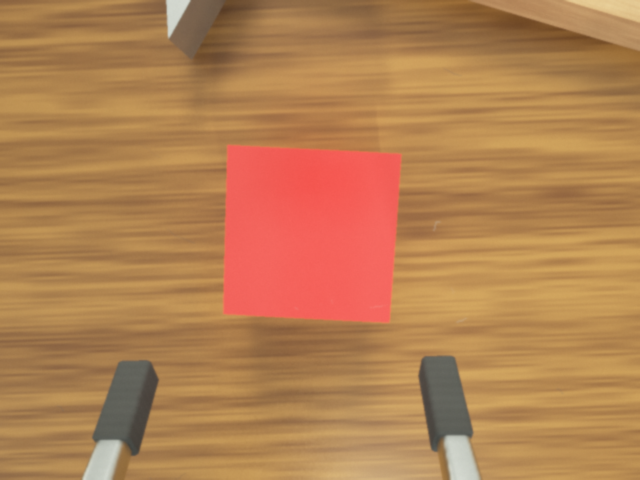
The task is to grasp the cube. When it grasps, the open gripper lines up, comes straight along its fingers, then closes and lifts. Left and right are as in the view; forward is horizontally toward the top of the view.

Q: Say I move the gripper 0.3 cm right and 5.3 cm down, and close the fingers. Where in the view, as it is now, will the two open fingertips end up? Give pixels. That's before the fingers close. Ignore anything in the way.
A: (216, 312) and (399, 309)

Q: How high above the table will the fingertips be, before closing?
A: 0.7 cm

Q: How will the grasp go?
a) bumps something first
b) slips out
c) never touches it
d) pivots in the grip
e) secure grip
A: c
